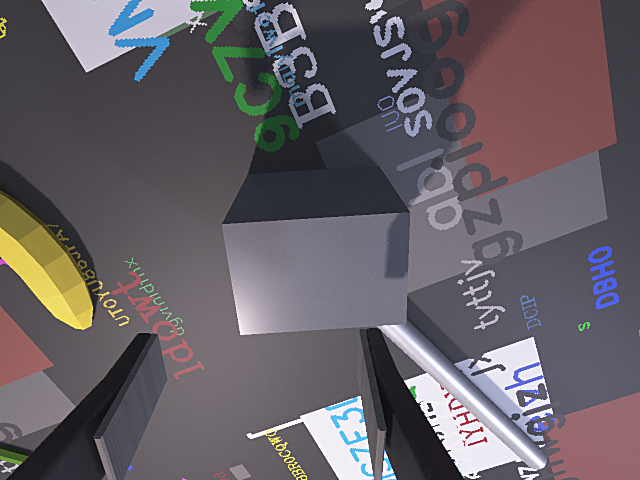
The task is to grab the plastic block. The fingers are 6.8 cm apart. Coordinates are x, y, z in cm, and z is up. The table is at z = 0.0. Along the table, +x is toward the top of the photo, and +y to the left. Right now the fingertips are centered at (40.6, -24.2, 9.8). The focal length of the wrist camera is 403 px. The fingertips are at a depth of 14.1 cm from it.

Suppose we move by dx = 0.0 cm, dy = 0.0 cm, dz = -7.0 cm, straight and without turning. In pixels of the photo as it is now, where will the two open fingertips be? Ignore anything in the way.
(208, 263) and (342, 260)

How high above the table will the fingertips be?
2.7 cm

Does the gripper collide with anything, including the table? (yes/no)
yes

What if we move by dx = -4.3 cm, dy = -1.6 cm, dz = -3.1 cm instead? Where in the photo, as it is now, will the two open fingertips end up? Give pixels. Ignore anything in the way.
(234, 384) and (380, 381)

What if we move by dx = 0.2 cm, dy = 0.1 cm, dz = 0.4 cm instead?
(156, 359) and (357, 354)

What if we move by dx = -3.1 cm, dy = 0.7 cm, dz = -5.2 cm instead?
(192, 335) and (329, 332)
